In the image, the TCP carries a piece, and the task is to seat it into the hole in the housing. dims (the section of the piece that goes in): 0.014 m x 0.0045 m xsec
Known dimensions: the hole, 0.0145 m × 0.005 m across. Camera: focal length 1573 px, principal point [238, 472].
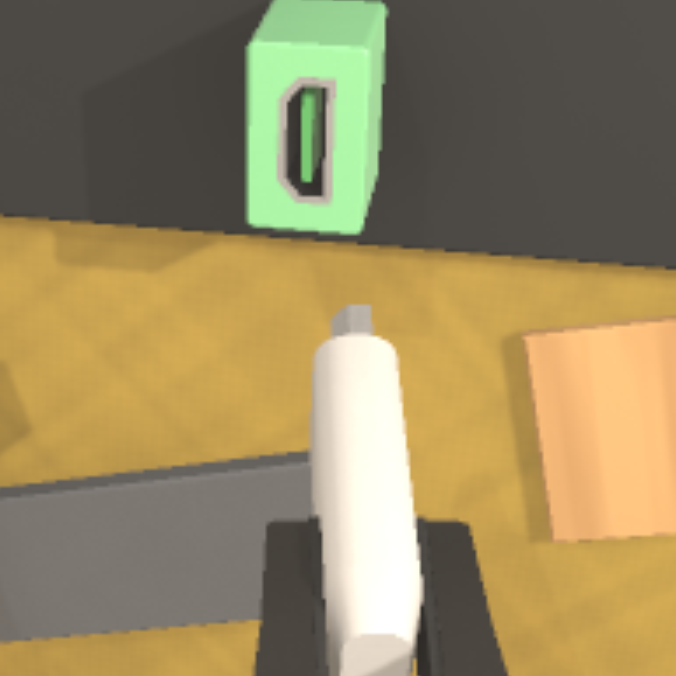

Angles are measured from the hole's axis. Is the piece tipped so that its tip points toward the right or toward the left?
Its tip points toward the left.
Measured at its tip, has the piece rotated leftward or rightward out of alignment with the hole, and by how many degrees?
Leftward, 12.8°
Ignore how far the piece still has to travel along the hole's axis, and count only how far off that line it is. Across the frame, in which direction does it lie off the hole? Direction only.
right
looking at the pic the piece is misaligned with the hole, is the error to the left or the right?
to the right
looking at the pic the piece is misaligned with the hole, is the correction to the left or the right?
to the left
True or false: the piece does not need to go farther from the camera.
True
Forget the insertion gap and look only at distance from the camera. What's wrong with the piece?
Too far from the camera.
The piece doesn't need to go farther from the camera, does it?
No, it doesn't.
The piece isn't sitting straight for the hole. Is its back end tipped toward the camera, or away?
Away
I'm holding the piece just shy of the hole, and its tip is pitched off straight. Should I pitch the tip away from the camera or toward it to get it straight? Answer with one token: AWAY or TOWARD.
AWAY
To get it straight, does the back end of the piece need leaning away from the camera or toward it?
Toward the camera
